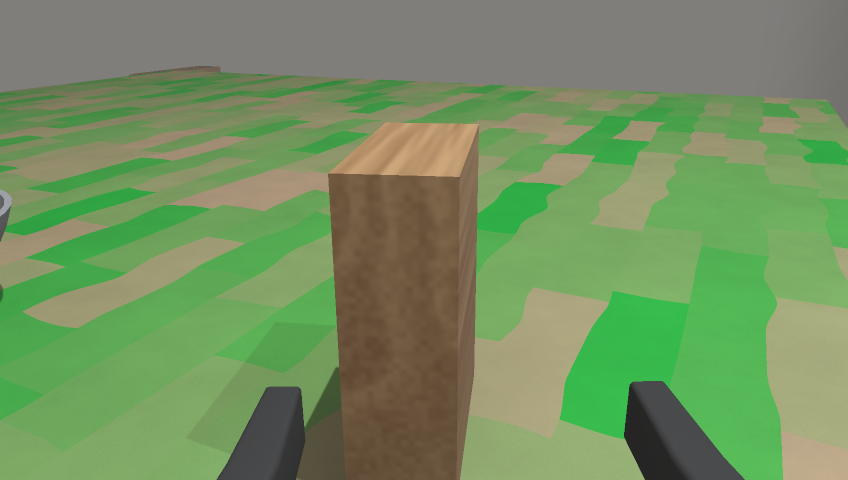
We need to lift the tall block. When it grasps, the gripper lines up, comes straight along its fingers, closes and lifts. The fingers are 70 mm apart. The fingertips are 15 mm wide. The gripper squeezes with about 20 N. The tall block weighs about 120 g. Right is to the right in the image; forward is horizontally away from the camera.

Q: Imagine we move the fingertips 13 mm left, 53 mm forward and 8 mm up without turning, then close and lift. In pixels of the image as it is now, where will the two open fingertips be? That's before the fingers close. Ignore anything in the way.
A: [288, 285] and [532, 282]

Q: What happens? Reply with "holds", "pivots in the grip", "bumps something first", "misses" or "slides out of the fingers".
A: holds
